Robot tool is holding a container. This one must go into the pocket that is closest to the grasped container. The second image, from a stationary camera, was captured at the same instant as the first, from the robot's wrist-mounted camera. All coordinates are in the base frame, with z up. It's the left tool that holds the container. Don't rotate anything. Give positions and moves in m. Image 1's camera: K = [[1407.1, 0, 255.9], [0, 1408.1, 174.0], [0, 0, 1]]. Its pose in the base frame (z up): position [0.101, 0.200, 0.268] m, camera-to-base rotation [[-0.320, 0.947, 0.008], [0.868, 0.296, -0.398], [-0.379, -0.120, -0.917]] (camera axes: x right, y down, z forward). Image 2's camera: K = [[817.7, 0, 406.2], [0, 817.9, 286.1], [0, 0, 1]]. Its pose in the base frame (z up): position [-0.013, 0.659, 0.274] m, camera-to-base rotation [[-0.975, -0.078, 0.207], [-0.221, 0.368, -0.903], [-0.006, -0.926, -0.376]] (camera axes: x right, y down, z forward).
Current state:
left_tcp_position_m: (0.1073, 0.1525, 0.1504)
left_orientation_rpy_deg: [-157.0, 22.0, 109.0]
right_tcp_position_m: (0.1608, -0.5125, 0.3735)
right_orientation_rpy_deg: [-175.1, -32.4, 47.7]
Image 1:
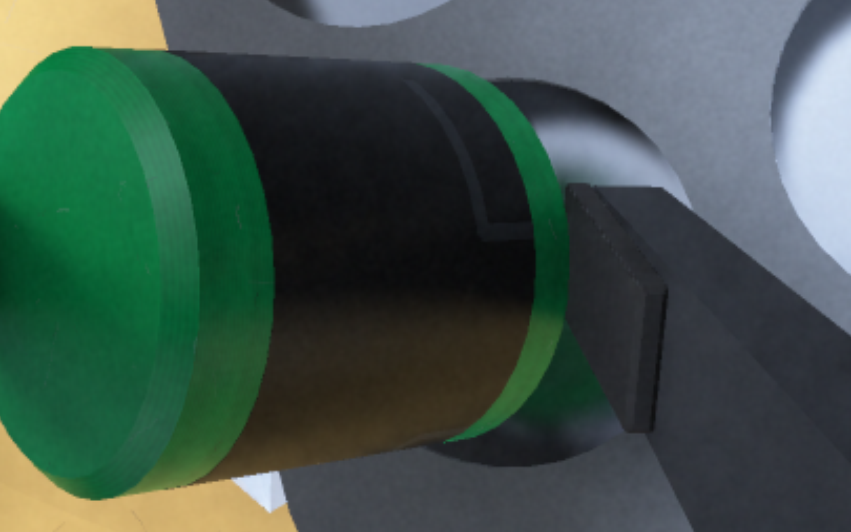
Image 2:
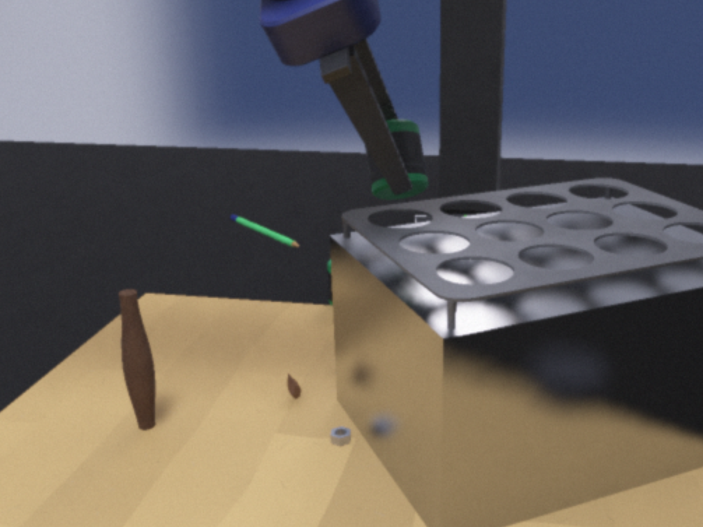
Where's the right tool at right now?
(0.1608, -0.5125, 0.3735)
